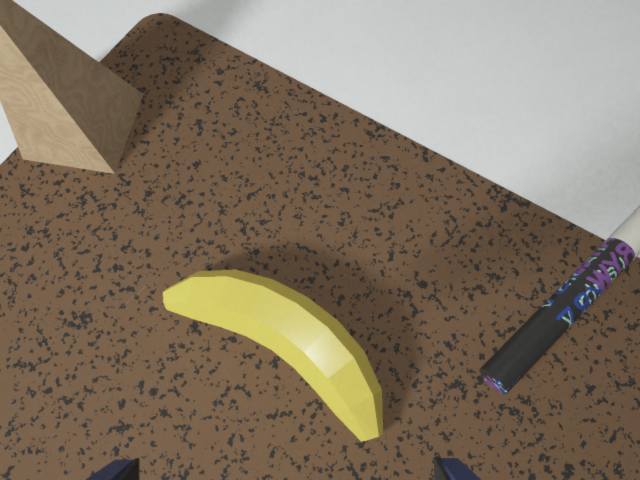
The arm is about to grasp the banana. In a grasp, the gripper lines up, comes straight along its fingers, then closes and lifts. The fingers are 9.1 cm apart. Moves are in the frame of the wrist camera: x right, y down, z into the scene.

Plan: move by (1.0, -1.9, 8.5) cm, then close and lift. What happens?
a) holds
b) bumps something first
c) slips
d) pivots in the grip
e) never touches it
a
